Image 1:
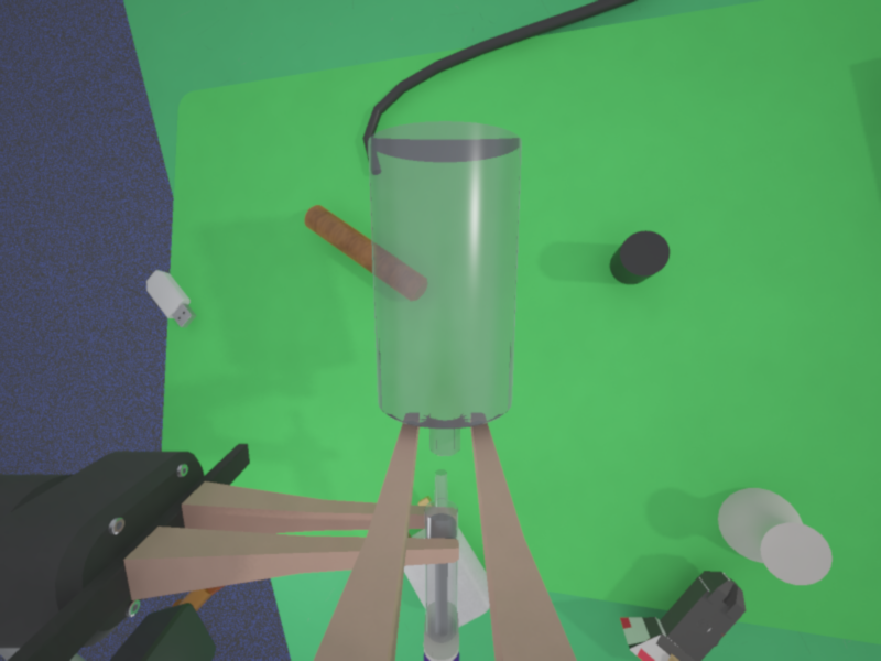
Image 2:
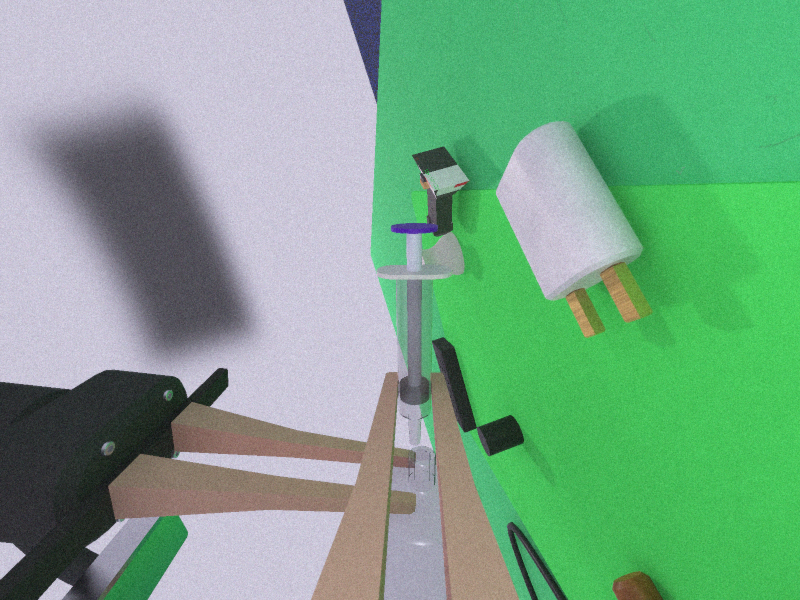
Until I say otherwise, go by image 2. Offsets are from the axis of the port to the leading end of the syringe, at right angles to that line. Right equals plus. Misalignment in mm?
-3.1 mm

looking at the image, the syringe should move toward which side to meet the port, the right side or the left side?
the right side

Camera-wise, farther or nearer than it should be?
Nearer

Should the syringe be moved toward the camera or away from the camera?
away from the camera

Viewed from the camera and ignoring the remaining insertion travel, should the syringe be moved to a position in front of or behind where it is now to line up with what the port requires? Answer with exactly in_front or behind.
behind
